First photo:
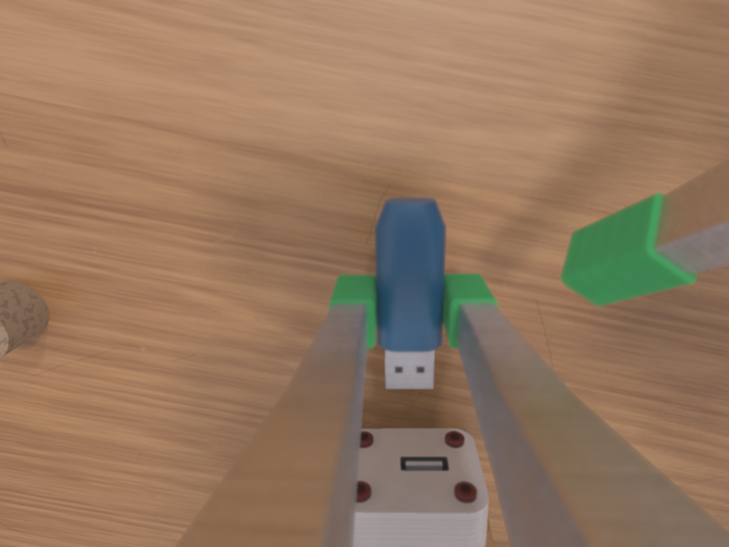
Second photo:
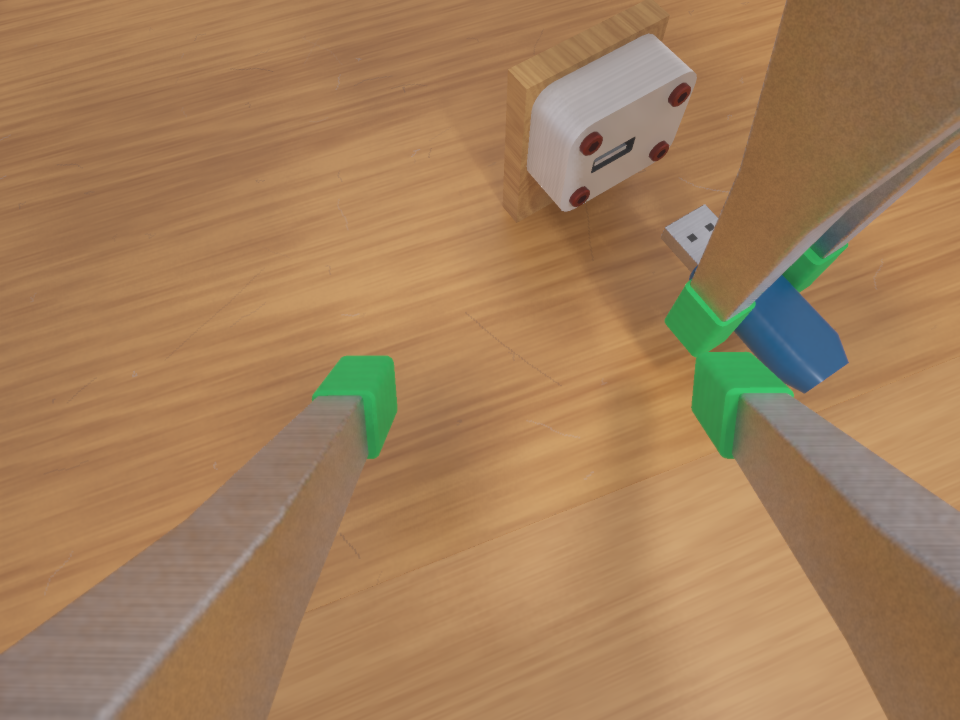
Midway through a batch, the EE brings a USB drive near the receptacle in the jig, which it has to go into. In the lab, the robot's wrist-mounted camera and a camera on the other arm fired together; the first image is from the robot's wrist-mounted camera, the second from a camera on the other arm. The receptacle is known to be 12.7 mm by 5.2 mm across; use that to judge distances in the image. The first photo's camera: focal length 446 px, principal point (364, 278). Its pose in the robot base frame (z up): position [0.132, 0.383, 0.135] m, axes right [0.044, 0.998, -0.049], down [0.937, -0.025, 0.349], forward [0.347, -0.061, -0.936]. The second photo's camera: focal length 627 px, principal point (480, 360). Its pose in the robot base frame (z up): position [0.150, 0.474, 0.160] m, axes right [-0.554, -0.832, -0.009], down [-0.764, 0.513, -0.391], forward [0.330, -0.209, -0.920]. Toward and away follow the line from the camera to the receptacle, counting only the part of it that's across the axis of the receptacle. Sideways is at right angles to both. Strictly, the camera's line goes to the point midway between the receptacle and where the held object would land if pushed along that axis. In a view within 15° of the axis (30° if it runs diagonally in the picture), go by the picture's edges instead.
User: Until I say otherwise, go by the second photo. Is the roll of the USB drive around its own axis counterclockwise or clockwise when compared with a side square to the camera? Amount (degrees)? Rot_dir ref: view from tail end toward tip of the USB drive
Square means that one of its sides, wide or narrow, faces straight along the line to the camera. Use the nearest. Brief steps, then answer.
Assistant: Across its tip, its midline runs from (662, 232) to (701, 209)
Square to the camera, that would run from (661, 238) to (703, 202)
So it's rolled about 35° clockwise
Final answer: clockwise, 35 degrees
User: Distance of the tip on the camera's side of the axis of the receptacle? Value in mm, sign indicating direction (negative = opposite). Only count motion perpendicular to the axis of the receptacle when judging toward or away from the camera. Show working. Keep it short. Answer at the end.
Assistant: The second photo: tip at (682, 220), receptacle at (613, 155)
The first photo: tip at (409, 384), receptacle at (424, 463)
Let g be the gap along the axis, d the offset away from the second photo's camera, and s the offset to the right in the second photo
s ≈ 1.0 mm
In the second photo it looks 22.2 mm out along the axis: 0.9 g + 0.43 d = 22.2
In the first photo it looks -3.9 mm across the axis (right is positive): -0.64 d - 0.77 s = -3.9
Solving: g = 22.3 mm, d = 4.9 mm
Final answer: -4.9
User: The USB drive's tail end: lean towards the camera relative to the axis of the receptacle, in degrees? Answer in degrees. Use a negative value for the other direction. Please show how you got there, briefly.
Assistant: If it were straight, the USB drive would be seen about 73° from end-on
It's seen about 73° from end-on
Its tail end leans 73 - 73 = 0°
Final answer: 0
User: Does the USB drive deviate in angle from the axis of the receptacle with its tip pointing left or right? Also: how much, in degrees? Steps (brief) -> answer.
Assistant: Tip at (682, 220)
30 mm back along its center line: (770, 317)
If it were straight, that would be at (772, 315)
The difference has a component of 2.8 px left
At about 4.92 px/mm, that's 2.8 / 4.92 = 0.6 mm
Its tail end leans asin(0.6 / 30) = 1° that way, so its tip points right
Final answer: right, 1 degree
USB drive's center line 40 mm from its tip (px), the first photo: (410, 231)
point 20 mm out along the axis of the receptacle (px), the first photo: (424, 399)
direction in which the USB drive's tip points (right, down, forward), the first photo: [0.03, 0.94, 0.34]
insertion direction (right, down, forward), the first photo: [0.04, 0.94, 0.35]
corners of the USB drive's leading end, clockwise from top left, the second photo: (664, 226), (704, 203), (698, 214), (659, 237)
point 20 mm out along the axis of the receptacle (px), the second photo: (667, 212)
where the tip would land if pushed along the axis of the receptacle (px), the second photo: (622, 158)
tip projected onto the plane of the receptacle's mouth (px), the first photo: (409, 454)
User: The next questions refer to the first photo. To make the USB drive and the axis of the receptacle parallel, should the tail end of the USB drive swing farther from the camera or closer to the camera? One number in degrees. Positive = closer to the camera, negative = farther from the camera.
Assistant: 1
